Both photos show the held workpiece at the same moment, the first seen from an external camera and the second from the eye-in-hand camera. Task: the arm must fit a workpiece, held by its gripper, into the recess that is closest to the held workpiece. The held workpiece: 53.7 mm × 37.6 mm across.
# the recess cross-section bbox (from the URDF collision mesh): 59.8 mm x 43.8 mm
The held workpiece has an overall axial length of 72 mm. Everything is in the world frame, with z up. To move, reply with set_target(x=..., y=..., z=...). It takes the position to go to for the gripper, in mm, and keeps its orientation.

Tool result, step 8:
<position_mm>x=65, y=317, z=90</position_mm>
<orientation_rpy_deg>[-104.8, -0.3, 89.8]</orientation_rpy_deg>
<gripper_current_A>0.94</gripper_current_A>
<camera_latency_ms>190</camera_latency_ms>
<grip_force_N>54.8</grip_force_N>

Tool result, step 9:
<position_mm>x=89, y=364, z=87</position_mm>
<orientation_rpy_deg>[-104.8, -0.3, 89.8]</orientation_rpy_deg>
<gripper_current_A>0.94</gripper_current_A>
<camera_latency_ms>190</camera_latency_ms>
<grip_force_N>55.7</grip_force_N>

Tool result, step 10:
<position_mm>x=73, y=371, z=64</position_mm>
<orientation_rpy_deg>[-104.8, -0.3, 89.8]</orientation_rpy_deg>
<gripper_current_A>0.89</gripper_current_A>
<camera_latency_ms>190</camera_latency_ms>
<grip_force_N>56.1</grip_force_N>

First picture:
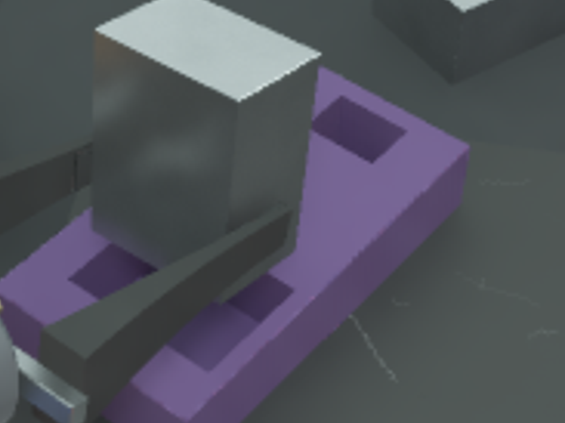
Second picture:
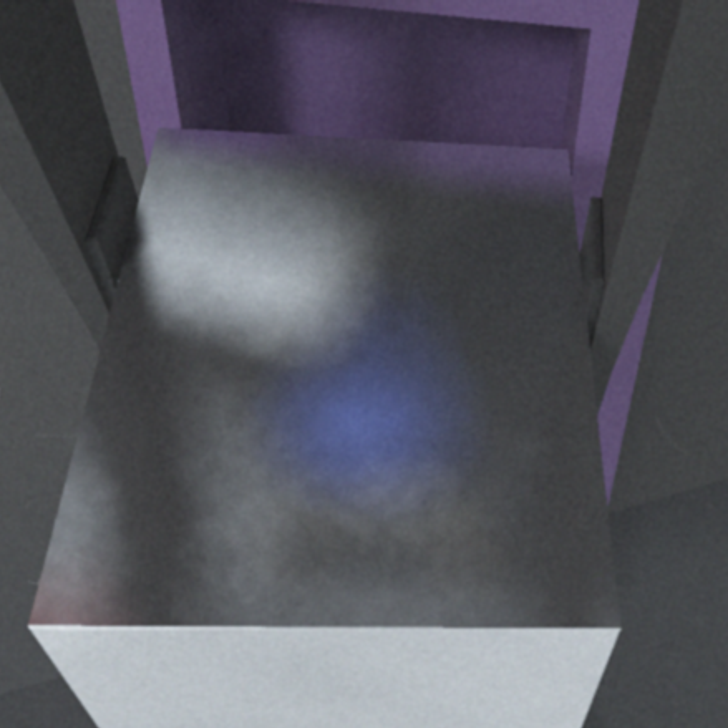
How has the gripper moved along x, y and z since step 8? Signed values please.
x=8, y=54, z=-26

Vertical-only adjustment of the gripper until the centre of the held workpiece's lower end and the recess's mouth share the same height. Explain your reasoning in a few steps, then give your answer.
Now at x=73, y=371, z=64
Move by x=0, y=0, z=-15
x: 73 + 0 = 73
y: 371 + 0 = 371
z: 64 - 15 = 49
So: set_target(x=73, y=371, z=49)
